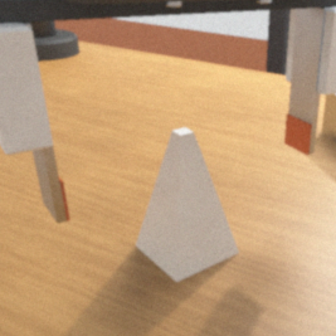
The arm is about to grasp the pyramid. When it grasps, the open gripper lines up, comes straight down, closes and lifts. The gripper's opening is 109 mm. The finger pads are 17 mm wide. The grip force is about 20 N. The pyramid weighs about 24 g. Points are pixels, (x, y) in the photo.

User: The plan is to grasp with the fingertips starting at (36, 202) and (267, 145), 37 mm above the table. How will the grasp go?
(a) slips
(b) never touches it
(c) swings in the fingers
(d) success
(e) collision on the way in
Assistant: d
